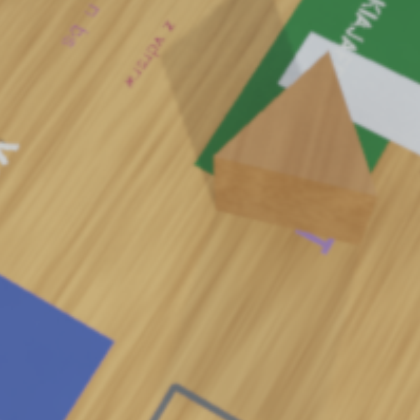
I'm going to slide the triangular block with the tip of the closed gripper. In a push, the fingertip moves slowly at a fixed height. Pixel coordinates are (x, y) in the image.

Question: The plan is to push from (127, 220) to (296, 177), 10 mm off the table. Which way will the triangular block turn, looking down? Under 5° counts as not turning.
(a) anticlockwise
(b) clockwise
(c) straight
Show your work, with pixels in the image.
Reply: In the image, it goes mostly right.
The center of mass is at (301, 162). Projected to the push's height, it's at (299, 176).
The push's line passes through the center of mass.
Pushing right, through the center of mass, slides it with almost no turn.
Answer: c
